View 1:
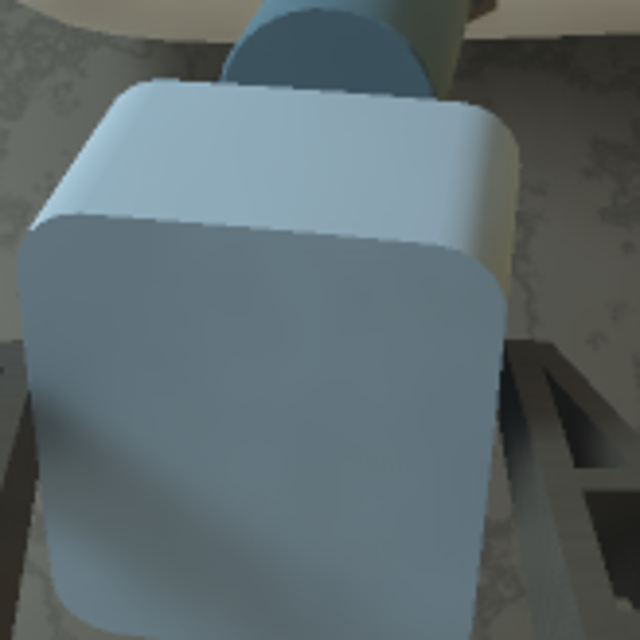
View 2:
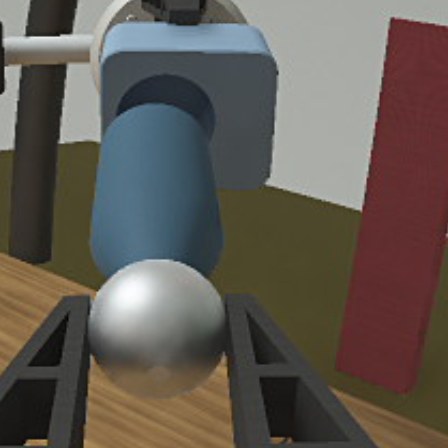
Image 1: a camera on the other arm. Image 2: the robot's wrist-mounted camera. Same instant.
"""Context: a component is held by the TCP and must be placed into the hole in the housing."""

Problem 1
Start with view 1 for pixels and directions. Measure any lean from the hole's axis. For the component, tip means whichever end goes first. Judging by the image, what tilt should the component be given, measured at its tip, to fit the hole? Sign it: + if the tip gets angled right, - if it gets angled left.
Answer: 1.6°
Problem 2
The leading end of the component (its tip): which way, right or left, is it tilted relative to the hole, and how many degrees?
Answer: Left, 1.6°
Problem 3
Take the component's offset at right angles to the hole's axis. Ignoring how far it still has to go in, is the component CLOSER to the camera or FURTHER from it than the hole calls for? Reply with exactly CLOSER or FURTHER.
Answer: CLOSER
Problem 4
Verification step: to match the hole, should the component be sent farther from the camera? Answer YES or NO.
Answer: YES
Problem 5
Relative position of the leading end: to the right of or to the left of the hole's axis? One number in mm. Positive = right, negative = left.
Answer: -3
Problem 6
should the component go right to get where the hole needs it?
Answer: yes
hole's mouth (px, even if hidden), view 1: (307, 245)
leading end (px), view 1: (326, 109)
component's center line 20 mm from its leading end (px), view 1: (353, 51)
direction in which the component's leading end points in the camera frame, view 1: [-0.21, 0.57, -0.80]
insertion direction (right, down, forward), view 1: [-0.18, 0.58, -0.80]
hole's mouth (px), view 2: (165, 121)
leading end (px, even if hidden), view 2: (154, 153)
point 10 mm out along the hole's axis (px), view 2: (166, 134)
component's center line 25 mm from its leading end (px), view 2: (155, 200)
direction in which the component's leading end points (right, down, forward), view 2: [-0.01, -0.60, 0.80]
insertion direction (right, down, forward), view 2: [0.00, -0.58, 0.81]
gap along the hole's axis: 29 mm
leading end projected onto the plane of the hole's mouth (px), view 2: (154, 113)
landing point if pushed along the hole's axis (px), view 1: (286, 218)
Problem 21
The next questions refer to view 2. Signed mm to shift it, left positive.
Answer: -3 mm
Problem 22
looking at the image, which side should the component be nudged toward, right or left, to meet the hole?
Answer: right
